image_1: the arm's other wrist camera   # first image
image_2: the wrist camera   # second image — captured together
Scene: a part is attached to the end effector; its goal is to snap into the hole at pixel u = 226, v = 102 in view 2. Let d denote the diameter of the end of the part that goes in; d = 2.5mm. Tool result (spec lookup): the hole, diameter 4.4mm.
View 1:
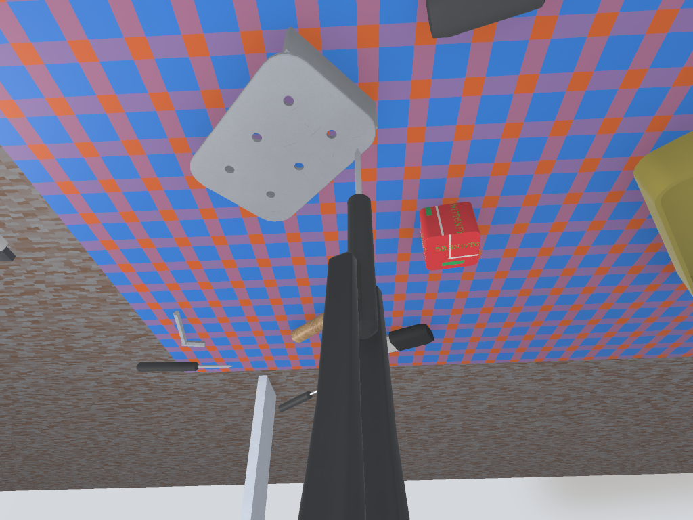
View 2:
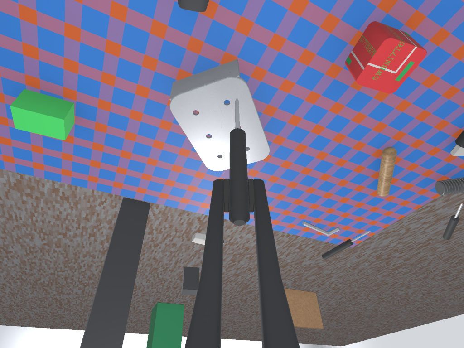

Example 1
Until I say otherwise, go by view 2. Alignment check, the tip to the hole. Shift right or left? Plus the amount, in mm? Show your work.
Tip at (236, 98), hole at (226, 102)
Gap along the axis ≈ 8.8 mm
Pushed straight in, it lands at (236, 90)
Its miss has a component of 10.0 px right
Scale that way ≈ 1.49 px/mm
Offset = 10.0 / 1.49 = 6.7 mm
Answer: 6.7 mm left
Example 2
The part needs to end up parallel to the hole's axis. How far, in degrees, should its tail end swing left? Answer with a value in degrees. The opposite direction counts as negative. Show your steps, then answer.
Tip at (236, 98)
50 mm back along its center line: (238, 153)
If it were straight, that would be at (241, 153)
The difference has a component of 3.1 px left
At about 1.93 px/mm, that's 3.1 / 1.93 = 1.6 mm
Its tail end leans asin(1.6 / 50) = 2° that way, so its tip points right
Answer: -2
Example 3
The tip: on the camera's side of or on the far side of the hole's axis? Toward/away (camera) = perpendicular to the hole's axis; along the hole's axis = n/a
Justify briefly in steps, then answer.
View 2: tip at (236, 98), hole at (226, 102)
View 1: tip at (357, 148), hole at (331, 134)
Let g be the gap along the axis, d the offset away from view 2's camera, and s the offset to the right in view 2
s ≈ 6.7 mm
In view 2 it looks -2.6 mm out along the axis: 0.56 g + 0.83 d - 0.03 s = -2.6
In view 1 it looks 11.2 mm across the axis (right is positive): -0.84 d + 0.54 s = 11.2
Solving: g = 9.1 mm, d = -9.0 mm
Answer: camera's side
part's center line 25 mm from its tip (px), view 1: (358, 185)
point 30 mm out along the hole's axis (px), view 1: (330, 178)
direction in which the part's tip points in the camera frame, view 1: [0.00, -0.75, 0.66]
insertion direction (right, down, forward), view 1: [-0.01, -0.77, 0.64]
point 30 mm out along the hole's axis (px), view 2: (227, 131)
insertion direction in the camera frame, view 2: [-0.03, -0.75, 0.66]
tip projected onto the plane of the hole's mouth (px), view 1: (356, 136)
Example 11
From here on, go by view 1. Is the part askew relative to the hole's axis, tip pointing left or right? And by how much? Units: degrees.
1 degree right
